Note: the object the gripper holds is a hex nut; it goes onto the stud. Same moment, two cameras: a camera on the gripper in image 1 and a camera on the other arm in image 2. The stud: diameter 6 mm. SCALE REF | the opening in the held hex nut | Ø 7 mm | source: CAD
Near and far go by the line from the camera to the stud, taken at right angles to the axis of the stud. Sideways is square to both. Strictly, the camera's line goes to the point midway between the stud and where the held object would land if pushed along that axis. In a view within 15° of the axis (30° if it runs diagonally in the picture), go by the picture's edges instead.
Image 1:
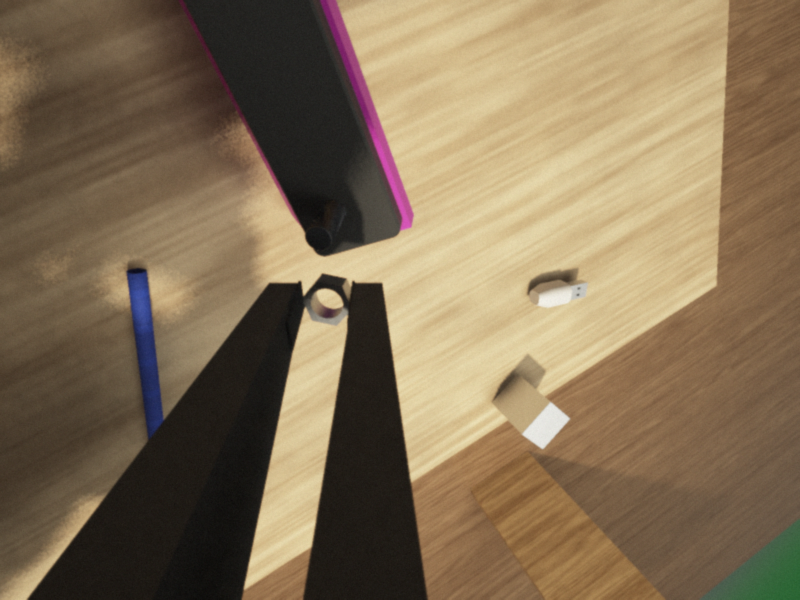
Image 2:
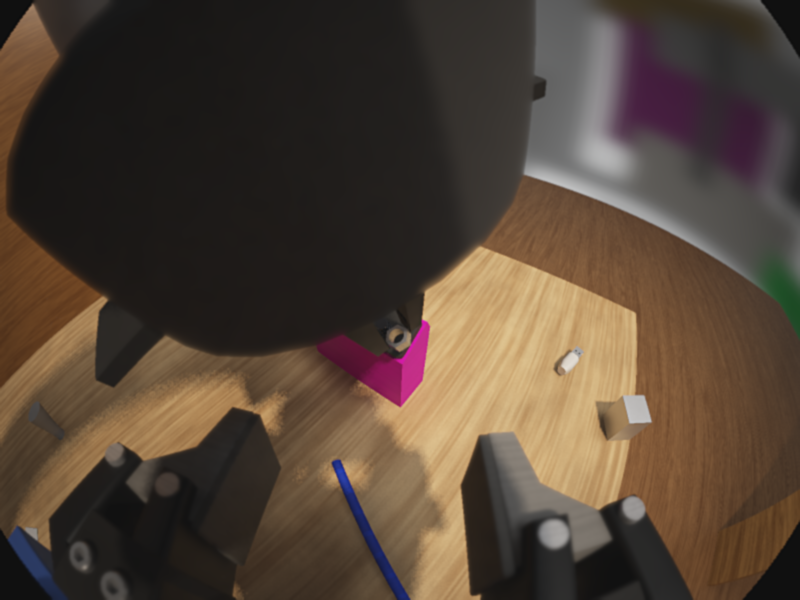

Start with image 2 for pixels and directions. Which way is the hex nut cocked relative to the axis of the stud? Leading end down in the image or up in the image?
Down

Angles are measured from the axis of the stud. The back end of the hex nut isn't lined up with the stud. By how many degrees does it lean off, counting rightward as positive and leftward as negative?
-5°

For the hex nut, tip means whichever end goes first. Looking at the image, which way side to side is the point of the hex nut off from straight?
Right

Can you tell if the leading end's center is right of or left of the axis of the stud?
Right

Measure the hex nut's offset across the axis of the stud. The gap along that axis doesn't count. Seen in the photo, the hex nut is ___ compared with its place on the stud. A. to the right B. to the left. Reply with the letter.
A

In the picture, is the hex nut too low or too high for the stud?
It's too low in the picture.

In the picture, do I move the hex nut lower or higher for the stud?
Move it higher in the picture.
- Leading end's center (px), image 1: (332, 294)
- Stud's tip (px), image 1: (318, 238)
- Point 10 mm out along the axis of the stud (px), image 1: (304, 262)
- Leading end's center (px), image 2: (400, 340)
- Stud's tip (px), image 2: (381, 323)
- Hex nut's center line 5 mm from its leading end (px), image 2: (396, 336)
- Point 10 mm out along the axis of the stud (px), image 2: (373, 316)
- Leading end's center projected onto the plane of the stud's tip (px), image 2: (401, 341)
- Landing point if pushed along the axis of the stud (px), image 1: (333, 292)

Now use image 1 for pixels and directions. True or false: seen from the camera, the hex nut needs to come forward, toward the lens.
True

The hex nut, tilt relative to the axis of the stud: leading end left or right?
Right

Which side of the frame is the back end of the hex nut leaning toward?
Left
